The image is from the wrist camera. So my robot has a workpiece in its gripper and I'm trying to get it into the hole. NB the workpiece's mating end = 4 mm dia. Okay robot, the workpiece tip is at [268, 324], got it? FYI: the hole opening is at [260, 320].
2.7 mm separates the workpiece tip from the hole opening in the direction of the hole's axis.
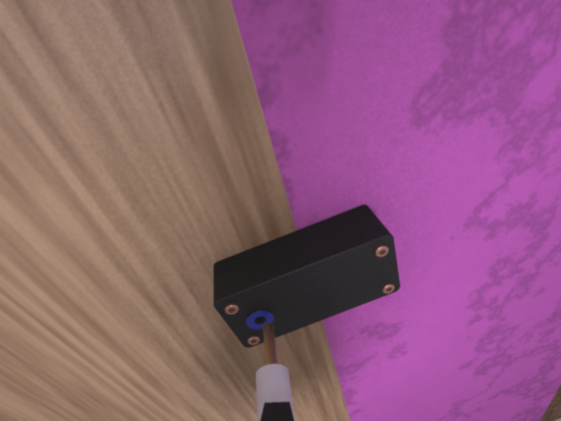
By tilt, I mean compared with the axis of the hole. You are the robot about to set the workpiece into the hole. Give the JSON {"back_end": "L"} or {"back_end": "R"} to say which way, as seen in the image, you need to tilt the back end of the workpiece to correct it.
{"back_end": "R"}
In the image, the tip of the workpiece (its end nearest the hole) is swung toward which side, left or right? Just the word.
right
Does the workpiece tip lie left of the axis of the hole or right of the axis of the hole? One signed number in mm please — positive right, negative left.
2.6
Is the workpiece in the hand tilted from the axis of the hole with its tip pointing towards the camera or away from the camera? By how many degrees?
0 degrees
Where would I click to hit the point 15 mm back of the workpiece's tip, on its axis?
[271, 364]
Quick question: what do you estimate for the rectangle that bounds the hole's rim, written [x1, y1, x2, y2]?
[254, 316, 266, 324]
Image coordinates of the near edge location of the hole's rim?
[259, 316]
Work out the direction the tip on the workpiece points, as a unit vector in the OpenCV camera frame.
[-0.11, -0.54, 0.84]
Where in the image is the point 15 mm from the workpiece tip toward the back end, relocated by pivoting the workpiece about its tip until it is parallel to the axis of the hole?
[275, 363]
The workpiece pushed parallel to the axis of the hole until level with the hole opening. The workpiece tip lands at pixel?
[267, 318]
